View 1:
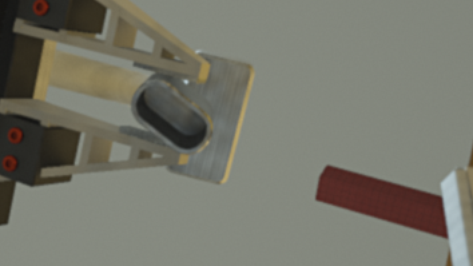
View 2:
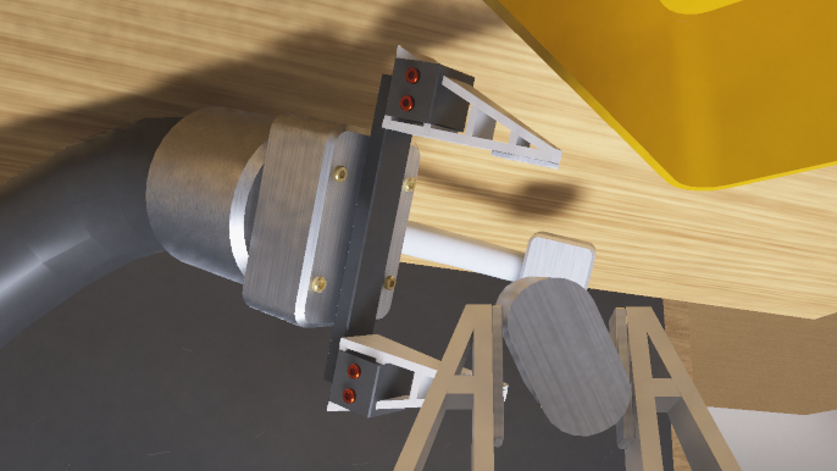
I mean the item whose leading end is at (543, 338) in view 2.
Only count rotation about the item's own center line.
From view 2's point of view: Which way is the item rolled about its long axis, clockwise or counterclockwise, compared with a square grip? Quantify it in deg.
26 degrees counterclockwise

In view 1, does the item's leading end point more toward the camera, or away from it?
toward

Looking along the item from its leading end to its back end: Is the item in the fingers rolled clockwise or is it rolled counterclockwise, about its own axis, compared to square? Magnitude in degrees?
26 degrees clockwise
